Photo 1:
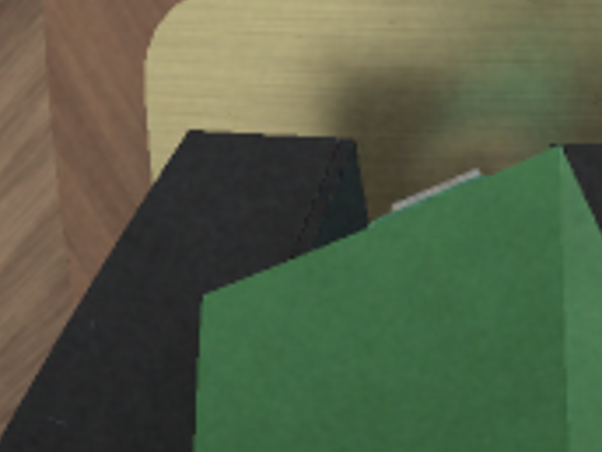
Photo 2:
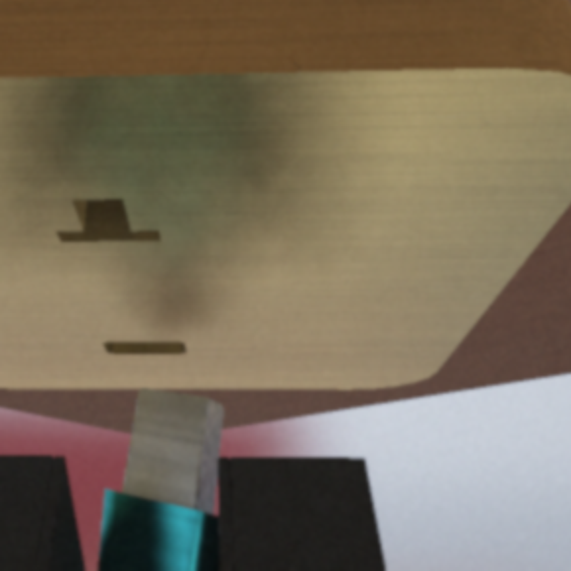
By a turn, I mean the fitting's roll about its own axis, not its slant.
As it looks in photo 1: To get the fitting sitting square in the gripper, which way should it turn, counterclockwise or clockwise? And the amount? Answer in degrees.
24 deg clockwise
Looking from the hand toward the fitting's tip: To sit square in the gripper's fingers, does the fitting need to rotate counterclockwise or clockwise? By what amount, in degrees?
24 deg clockwise
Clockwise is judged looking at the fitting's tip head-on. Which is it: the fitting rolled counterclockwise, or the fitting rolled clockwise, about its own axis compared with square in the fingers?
Clockwise
